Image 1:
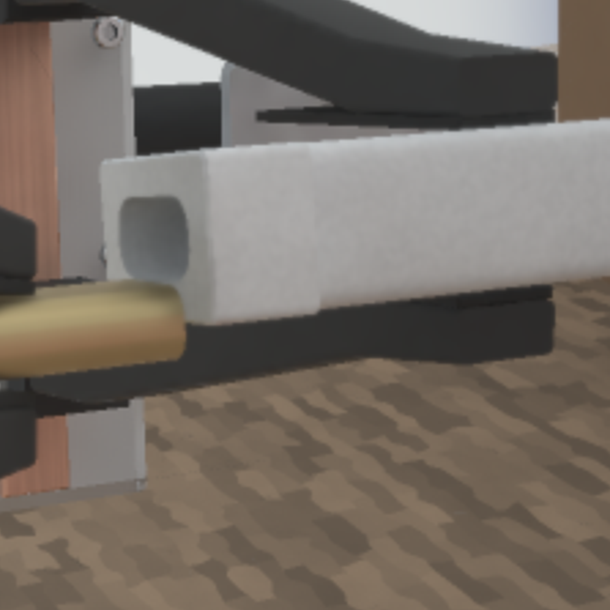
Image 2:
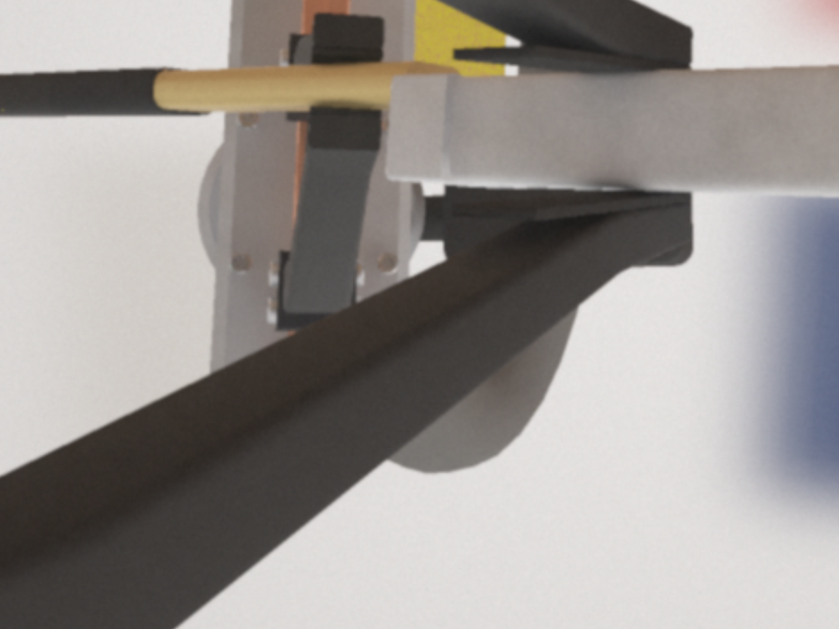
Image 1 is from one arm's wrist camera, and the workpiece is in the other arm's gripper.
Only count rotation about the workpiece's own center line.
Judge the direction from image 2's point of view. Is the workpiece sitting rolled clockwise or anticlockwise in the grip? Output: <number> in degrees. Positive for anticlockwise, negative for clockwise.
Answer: -5

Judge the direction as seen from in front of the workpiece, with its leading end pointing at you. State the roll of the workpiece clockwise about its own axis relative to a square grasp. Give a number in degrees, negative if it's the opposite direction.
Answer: -5

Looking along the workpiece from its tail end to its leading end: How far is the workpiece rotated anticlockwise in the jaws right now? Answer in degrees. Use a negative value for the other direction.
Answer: -5

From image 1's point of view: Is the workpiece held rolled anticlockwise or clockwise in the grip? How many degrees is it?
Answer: Anticlockwise, 5°

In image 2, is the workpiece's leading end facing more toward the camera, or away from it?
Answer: Away
